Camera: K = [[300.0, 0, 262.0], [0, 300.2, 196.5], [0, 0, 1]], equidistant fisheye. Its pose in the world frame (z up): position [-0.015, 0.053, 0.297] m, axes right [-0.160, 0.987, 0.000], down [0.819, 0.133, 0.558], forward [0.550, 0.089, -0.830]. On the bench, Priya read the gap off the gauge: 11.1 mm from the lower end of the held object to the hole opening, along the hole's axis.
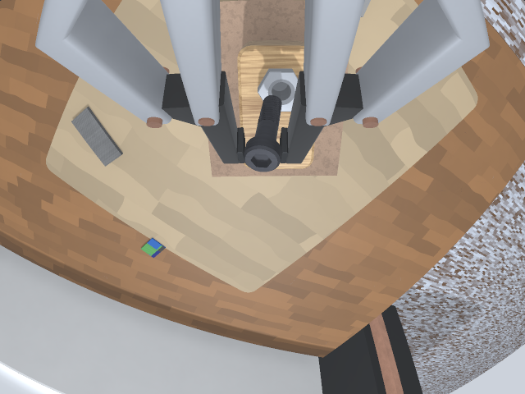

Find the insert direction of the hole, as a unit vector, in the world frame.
[0.00, 0.00, -1.00]
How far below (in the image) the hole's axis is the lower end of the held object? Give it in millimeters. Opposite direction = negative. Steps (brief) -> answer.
Tip at [272, 102], hole at [281, 92]
Gap along the axis ≈ 11.1 mm
Pushed straight in, it lands at [271, 97]
Its miss has a component of 4.9 px down in the image
Scale that way ≈ 1.75 px/mm
Offset = 4.9 / 1.75 = 2.8 mm
Answer: 2.8
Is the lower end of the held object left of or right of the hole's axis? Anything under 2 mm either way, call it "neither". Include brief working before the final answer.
Tip at [272, 102], hole at [281, 92]
Gap along the axis ≈ 11.1 mm
Pushed straight in, it lands at [271, 97]
Its miss has a component of 9.6 px left
Scale that way ≈ 1.84 px/mm
Offset = 9.6 / 1.84 = 5.2 mm
Answer: left
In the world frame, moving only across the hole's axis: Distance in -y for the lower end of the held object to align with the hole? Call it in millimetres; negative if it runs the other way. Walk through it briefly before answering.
Move right ≈ 5.2 mm, along [-0.16, 0.99, 0.00]
Move down in the image ≈ -2.8 mm, along [0.99, 0.16, 0.00]
y: 5.2 × 0.99 + -2.8 × 0.16 = 4.7 mm
Answer: -4.7
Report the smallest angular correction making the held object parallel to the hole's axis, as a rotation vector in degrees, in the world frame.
[-5, -20, 0]
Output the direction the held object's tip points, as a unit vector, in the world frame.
[-0.34, 0.08, -0.94]
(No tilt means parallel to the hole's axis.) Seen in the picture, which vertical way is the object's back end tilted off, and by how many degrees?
Down, 19°
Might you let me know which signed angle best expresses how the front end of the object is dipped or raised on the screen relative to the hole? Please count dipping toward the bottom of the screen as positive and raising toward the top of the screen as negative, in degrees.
-19°
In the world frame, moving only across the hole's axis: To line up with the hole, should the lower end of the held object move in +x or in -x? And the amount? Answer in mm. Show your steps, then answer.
Move right ≈ 5.2 mm, along [-0.16, 0.99, 0.00]
Move down in the image ≈ -2.8 mm, along [0.99, 0.16, 0.00]
x: 5.2 × -0.16 + -2.8 × 0.99 = -3.6 mm
Answer: 3.6 mm -x
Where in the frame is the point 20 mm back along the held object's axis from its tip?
[267, 126]
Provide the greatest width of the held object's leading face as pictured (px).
19
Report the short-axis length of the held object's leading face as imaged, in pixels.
15
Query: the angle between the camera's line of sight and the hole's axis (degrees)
14
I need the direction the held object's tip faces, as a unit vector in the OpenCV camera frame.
[0.13, -0.79, 0.60]
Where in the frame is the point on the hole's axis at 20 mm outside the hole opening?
[284, 102]
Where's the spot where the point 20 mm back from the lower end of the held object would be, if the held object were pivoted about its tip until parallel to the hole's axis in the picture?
[273, 114]
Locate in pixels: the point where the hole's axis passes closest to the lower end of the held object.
[282, 97]
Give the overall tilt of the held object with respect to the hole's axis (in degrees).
20
